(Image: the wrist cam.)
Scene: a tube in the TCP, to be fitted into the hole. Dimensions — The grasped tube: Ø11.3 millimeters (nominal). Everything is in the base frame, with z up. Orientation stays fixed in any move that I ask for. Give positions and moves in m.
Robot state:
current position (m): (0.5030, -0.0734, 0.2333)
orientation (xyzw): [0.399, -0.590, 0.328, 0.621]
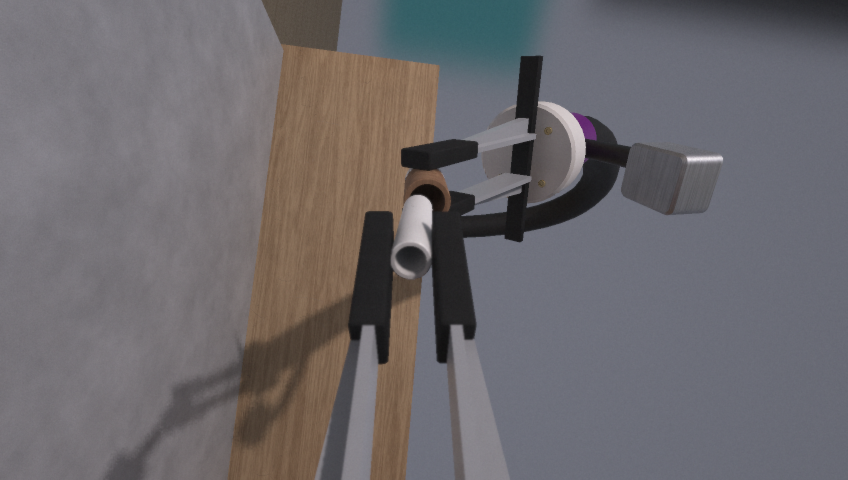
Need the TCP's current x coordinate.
0.5030 m
